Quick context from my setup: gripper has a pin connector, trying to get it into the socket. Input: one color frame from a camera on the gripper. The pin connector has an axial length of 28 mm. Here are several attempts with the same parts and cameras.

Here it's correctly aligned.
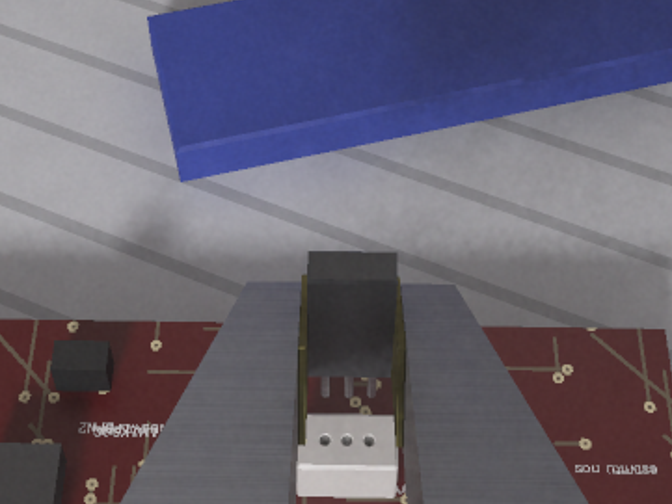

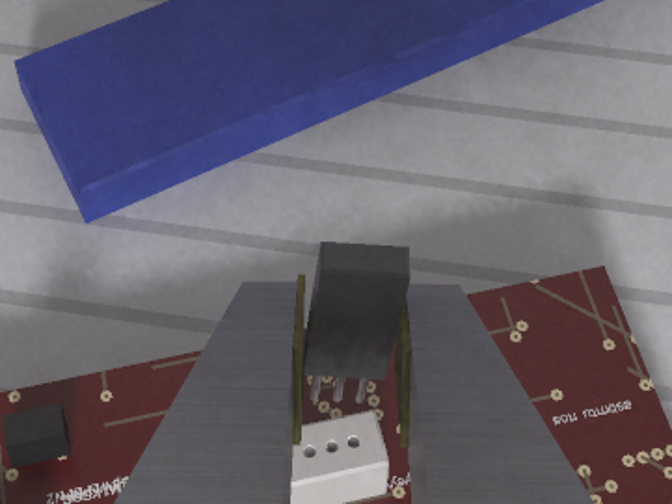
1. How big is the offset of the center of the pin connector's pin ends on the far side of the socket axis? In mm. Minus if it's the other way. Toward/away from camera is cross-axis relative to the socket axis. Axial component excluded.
2

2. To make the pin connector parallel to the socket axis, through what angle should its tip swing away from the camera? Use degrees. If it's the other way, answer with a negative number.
3

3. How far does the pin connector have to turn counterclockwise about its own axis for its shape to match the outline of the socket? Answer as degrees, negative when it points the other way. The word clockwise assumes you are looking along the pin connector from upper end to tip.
14

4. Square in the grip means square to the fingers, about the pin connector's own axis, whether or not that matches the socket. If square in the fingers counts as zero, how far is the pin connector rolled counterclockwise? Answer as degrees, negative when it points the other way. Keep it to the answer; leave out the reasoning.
0
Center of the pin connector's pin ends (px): (336, 398)
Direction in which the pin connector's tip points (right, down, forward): [-0.08, 0.70, 0.71]

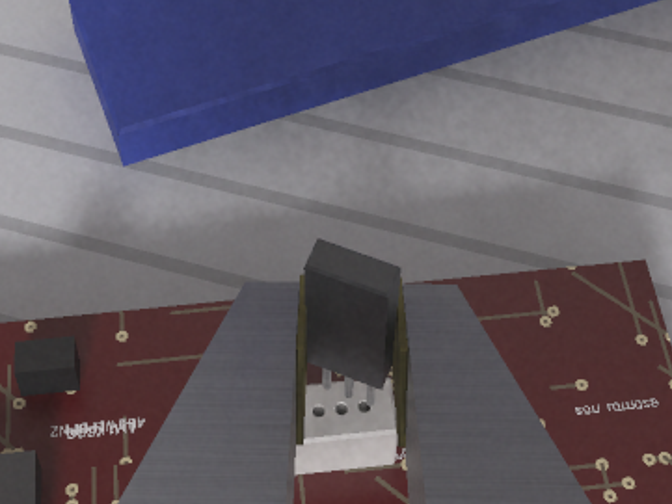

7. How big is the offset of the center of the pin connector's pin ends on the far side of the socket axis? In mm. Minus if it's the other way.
1

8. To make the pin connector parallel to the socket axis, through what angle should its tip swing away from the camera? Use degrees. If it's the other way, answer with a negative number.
0

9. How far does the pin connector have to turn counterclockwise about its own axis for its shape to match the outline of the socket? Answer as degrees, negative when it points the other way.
29

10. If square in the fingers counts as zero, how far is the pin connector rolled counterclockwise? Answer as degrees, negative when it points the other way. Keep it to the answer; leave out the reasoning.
-21
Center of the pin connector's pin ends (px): (348, 393)
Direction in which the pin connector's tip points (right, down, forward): [0.01, 0.66, 0.75]

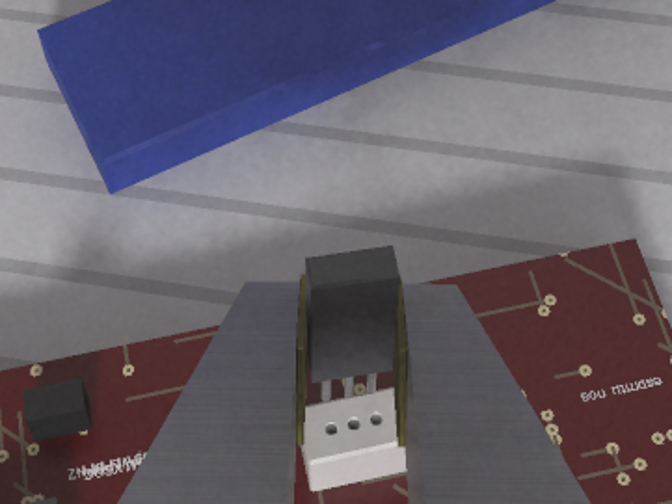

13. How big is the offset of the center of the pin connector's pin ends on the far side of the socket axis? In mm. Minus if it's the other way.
2

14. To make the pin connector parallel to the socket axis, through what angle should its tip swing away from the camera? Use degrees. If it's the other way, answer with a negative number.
2

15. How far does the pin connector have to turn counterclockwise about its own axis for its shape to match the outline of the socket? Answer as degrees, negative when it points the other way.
2

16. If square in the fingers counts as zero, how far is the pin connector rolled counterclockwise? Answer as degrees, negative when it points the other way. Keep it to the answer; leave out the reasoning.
10
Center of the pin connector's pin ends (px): (348, 393)
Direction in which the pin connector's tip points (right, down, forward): [0.01, 0.66, 0.75]

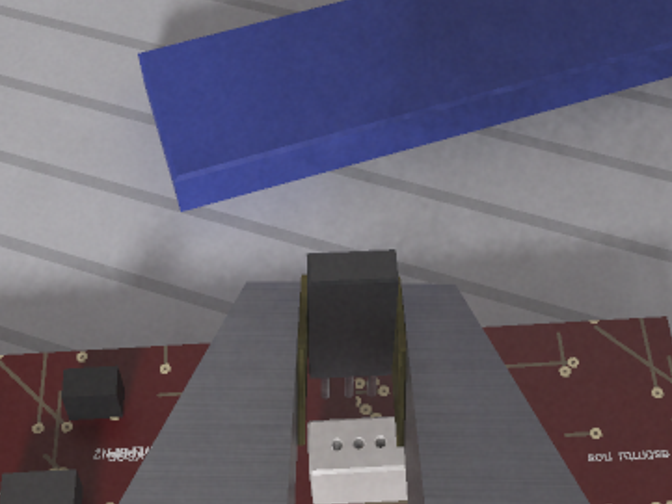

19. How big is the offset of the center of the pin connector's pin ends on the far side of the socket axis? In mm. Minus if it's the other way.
-1

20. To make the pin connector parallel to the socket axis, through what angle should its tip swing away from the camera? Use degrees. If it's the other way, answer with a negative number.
-3

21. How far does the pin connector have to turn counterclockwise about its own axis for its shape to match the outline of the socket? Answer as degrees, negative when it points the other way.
-1

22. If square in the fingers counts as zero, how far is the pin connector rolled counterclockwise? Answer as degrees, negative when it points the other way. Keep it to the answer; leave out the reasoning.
4
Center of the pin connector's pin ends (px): (348, 393)
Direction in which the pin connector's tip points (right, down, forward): [0.01, 0.66, 0.75]

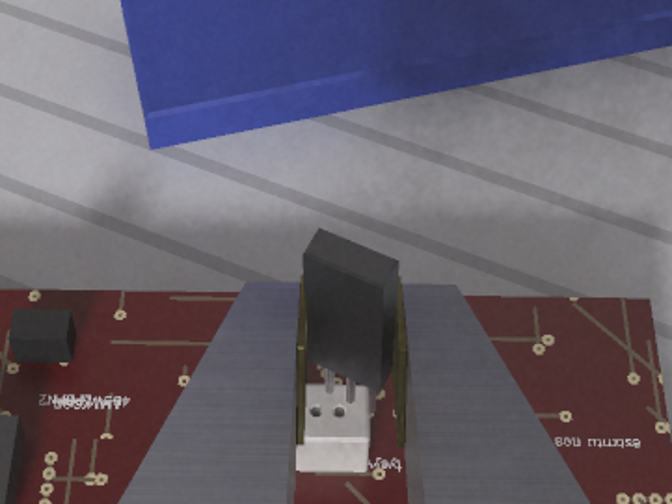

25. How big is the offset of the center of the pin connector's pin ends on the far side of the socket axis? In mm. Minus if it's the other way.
0

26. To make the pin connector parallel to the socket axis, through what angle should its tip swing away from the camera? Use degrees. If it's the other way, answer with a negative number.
4

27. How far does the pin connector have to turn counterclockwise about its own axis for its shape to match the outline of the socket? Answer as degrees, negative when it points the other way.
26

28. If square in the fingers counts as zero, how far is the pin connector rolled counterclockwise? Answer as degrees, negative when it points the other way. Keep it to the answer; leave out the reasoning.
-26
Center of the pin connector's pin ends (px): (350, 399)
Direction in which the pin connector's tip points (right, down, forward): [0.02, 0.71, 0.71]

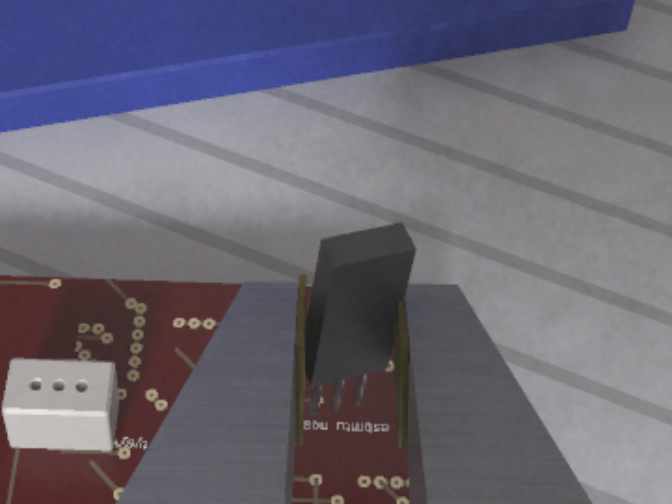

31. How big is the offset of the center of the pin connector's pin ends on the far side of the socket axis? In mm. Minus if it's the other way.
-6

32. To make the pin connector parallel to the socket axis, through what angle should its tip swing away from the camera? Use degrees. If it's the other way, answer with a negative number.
6

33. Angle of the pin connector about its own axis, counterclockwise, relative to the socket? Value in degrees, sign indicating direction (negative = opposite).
20

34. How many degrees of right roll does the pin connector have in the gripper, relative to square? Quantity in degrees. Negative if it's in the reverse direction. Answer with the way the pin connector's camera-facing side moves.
21
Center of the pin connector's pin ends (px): (334, 406)
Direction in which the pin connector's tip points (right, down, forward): [-0.11, 0.77, 0.63]

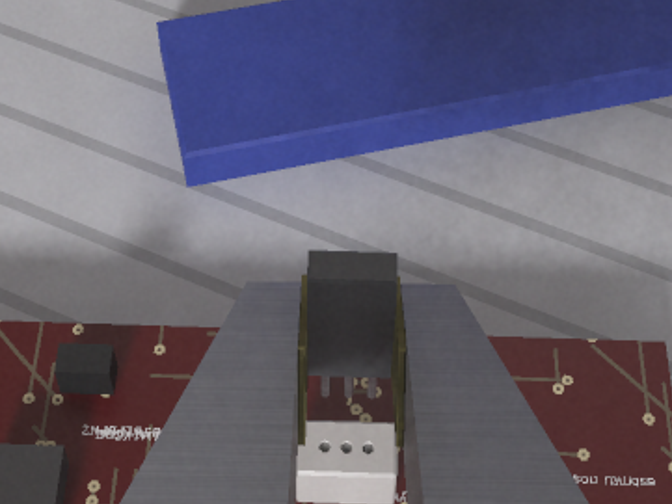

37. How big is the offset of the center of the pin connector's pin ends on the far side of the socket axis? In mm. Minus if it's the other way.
0

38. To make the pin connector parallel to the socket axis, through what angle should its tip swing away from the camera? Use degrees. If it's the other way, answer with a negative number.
0

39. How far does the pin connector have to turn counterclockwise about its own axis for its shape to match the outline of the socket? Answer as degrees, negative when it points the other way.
0

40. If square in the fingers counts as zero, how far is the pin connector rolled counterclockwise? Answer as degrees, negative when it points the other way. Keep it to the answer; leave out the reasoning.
-1
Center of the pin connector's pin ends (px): (348, 393)
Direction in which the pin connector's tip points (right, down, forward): [0.01, 0.66, 0.75]
